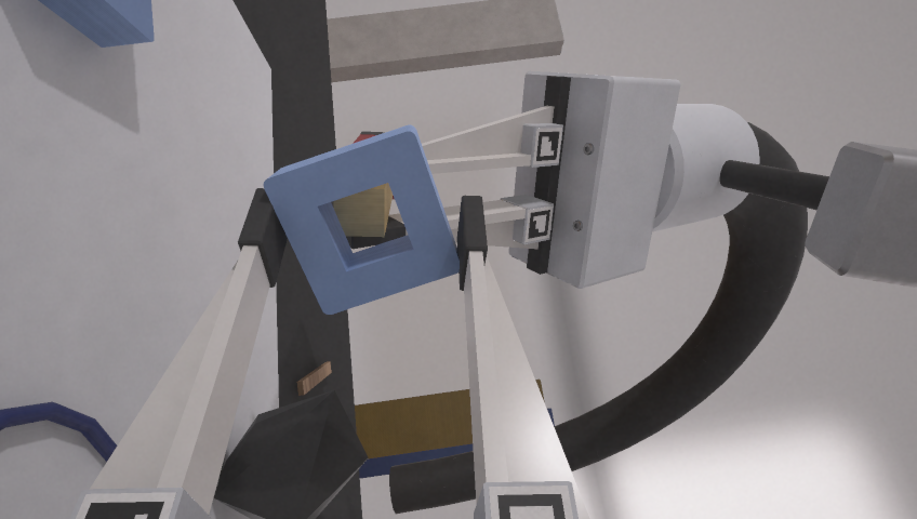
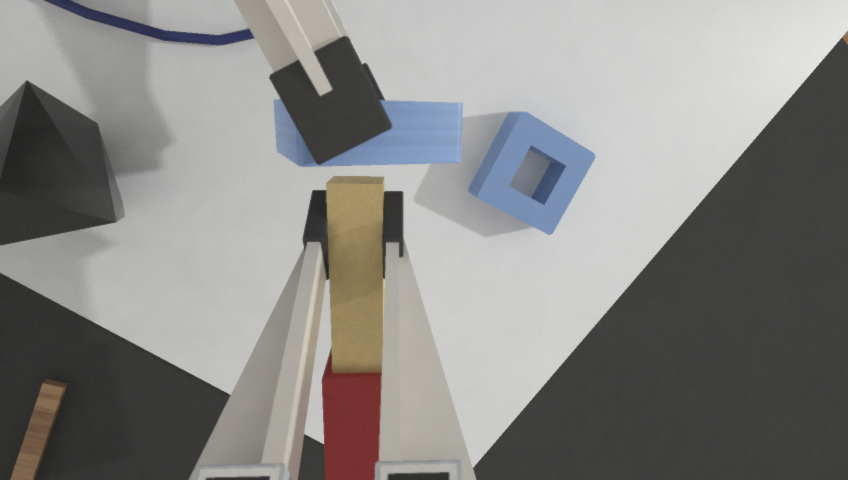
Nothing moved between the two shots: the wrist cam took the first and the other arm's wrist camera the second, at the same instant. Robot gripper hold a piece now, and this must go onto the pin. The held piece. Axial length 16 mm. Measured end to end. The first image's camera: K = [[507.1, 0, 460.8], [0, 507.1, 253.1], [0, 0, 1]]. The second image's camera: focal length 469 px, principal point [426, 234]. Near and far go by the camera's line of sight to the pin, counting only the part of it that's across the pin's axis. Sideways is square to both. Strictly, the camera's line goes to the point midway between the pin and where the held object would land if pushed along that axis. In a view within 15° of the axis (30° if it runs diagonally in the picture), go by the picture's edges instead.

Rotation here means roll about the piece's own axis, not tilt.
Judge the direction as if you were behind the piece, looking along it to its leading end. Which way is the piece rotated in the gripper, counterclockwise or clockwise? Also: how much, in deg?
counterclockwise, 21 degrees

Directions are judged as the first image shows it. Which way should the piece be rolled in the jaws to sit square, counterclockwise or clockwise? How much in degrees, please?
clockwise, 21 degrees

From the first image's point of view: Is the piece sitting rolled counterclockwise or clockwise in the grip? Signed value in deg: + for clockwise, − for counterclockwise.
-21

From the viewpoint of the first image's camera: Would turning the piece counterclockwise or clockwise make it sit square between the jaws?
clockwise
